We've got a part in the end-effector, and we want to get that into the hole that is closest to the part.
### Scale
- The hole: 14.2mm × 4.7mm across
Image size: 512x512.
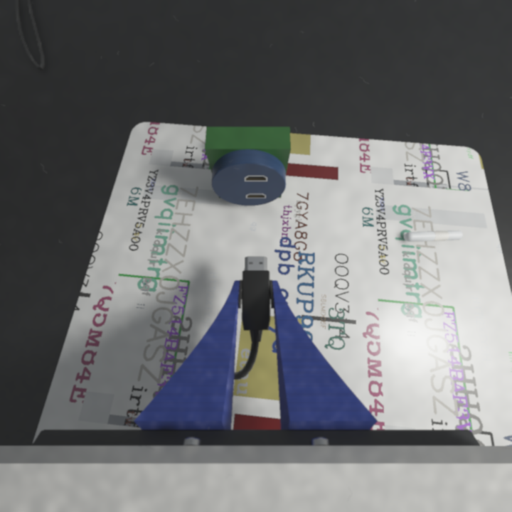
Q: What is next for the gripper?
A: It's lined up and straight, so push it straight in.
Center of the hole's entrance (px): [256, 178]
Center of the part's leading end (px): [255, 257]
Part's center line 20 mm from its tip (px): [256, 289]
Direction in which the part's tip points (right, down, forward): [0.00, -0.96, 0.28]
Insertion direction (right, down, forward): [0.00, -0.96, 0.28]
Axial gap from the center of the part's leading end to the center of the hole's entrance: 56.5 mm
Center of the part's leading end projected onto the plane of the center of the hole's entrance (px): [255, 178]
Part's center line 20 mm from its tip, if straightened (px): [255, 289]
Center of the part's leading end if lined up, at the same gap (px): [256, 257]
